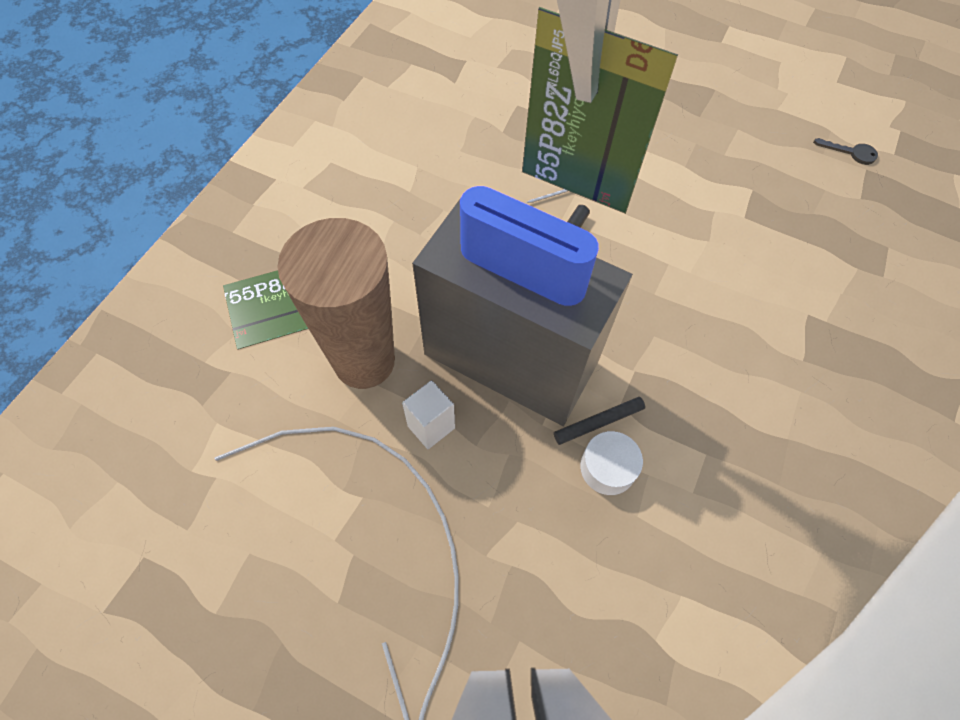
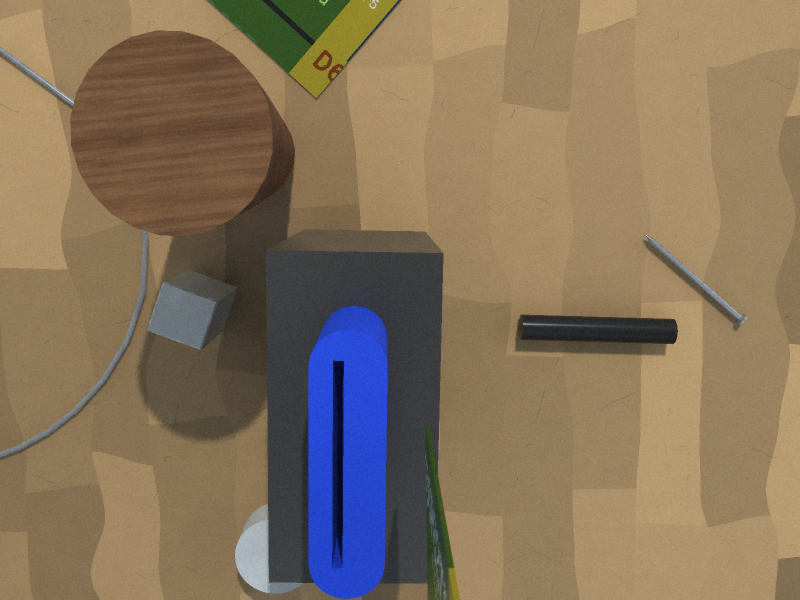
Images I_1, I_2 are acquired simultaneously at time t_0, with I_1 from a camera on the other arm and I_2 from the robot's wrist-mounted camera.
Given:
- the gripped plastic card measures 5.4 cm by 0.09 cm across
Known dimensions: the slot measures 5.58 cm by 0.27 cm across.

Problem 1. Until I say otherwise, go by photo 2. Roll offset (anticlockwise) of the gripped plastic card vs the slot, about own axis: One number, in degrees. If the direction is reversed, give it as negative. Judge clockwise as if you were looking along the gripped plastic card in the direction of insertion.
2
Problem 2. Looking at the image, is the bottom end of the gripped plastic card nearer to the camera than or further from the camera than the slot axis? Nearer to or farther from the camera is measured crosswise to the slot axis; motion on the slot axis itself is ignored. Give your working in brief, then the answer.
Photo 2: leading end at x=428, y=529, slot at x=337, y=466
Photo 1: leading end at x=573, y=192, slot at x=525, y=226
Let g be the gap along the axis, d the offset away from photo 2's camera, and s the offset to the right in photo 2
s ≈ 23.1 mm
In photo 2 it looks 11.5 mm out along the axis: 0.36 g + 0.92 d - 0.15 s = 11.5
In photo 1 it looks 18.3 mm out along the axis: 0.62 g - 0.29 d + 0.73 s = 18.3
Solving: g = 8.4 mm, d = 13.0 mm
So: further
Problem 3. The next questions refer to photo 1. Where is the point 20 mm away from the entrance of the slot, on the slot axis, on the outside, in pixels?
x=528, y=198
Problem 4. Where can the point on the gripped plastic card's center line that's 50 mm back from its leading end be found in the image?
x=590, y=109
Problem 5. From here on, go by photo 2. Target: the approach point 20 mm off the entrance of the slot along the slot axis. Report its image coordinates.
x=332, y=498
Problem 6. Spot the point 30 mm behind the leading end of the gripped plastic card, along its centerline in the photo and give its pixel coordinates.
x=436, y=593
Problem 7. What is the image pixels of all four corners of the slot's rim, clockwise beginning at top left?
x=333, y=360, x=343, y=360, x=342, y=568, x=332, y=568
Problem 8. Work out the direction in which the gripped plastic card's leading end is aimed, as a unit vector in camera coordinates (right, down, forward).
[-0.02, -0.15, 0.99]
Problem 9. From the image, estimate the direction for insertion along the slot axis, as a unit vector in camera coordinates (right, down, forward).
[-0.02, -0.15, 0.99]
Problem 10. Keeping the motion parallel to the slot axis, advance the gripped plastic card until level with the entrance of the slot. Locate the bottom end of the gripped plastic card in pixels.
x=426, y=515
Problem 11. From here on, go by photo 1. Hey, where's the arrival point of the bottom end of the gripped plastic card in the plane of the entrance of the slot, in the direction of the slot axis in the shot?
x=570, y=204
